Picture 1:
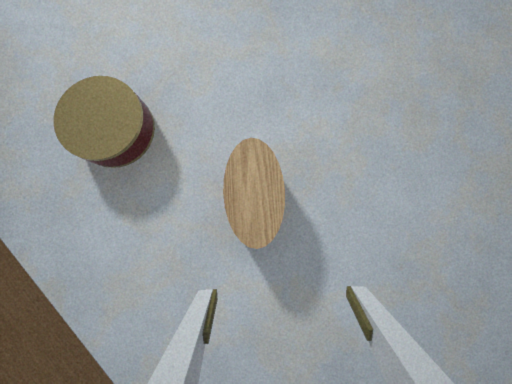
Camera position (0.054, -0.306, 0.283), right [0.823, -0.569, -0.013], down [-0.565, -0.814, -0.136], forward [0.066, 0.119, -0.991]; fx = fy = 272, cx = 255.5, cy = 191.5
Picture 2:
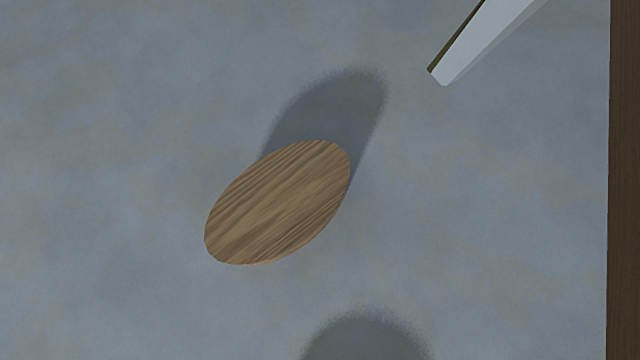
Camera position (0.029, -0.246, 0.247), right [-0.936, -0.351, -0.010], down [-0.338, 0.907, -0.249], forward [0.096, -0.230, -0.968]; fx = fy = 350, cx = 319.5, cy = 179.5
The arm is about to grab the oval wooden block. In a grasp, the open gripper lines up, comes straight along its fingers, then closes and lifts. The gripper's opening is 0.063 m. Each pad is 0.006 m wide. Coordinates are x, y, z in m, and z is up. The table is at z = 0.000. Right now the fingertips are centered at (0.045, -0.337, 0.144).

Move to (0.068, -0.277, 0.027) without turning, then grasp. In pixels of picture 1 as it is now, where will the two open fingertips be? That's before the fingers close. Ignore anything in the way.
(221, 196) and (288, 194)

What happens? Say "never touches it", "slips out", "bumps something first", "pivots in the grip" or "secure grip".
secure grip

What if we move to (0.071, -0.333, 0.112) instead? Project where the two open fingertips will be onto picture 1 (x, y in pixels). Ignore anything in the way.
(256, 251) and (359, 249)

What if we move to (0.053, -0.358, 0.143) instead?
(255, 319) and (385, 316)
